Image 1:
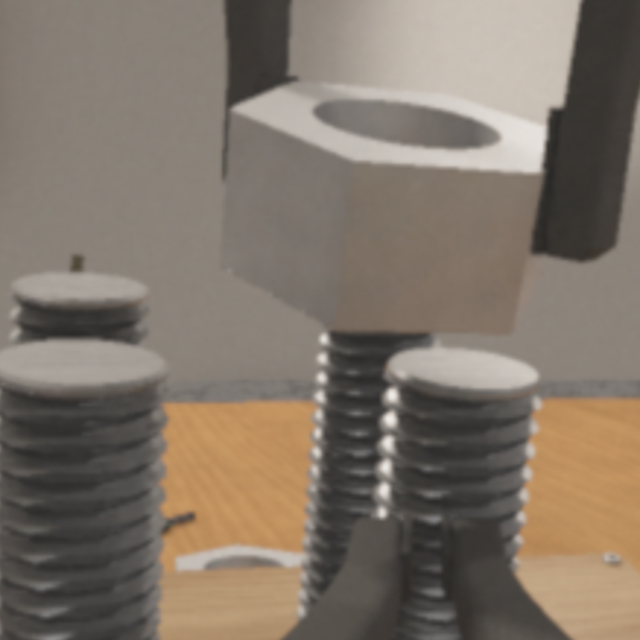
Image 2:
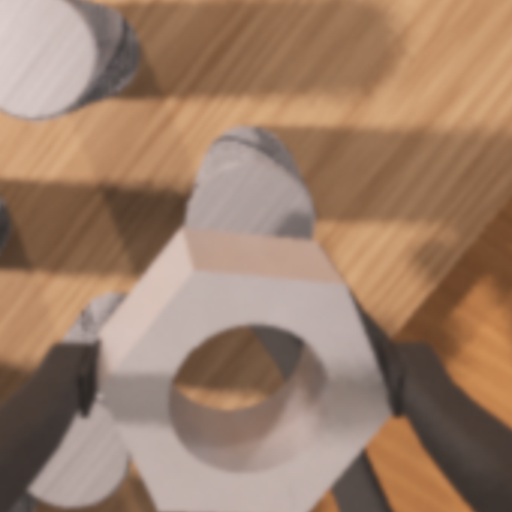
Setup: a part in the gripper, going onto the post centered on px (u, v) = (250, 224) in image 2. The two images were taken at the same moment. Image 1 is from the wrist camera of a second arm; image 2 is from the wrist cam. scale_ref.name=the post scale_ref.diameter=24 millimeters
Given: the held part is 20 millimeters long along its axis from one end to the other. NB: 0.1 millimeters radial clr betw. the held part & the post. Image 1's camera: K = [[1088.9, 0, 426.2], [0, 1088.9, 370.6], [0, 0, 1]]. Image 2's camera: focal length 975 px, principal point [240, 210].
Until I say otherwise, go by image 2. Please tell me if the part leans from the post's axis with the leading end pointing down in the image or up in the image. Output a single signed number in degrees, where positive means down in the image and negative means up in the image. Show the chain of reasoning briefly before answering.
Leading end at [232, 343]
20 mm back along its center line: [250, 399]
If it were straight, that would be at [231, 384]
The difference has a component of 15.6 px down in the image
At about 6.52 px/mm, that's 15.6 / 6.52 = 2.4 mm
Its tail end leans asin(2.4 / 20) = 7° that way, so its leading end points up in the image
Answer: -7

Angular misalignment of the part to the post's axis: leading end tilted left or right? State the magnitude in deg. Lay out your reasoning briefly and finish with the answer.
Leading end at [232, 343]
20 mm back along its center line: [250, 399]
If it were straight, that would be at [231, 384]
The difference has a component of 18.8 px right
At about 6.82 px/mm, that's 18.8 / 6.82 = 2.8 mm
Its tail end leans asin(2.8 / 20) = 8° that way, so its leading end points left
Answer: 8° left

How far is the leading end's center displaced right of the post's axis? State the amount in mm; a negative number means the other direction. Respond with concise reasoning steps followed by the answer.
Leading end at [232, 343], post at [250, 224]
Gap along the axis ≈ 15.2 mm
Pushed straight on, it lands at [233, 318]
Its miss has a component of 17.5 px left
Scale that way ≈ 5.55 px/mm
Offset = 17.5 / 5.55 = 3.2 mm
Answer: -3.2

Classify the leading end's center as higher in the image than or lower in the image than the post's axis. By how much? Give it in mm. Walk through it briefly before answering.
Leading end at [232, 343], post at [250, 224]
Gap along the axis ≈ 15.2 mm
Pushed straight on, it lands at [233, 318]
Its miss has a component of 94.2 px down in the image
Scale that way ≈ 5.41 px/mm
Offset = 94.2 / 5.41 = 17.4 mm
Answer: 17.4 mm lower
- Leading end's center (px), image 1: [387, 273]
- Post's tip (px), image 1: [465, 367]
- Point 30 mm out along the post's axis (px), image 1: [488, 163]
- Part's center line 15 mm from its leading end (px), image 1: [402, 164]
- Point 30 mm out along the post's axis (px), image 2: [252, 260]
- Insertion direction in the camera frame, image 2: [0.00, -0.17, 0.99]
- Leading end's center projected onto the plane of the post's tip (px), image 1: [377, 382]
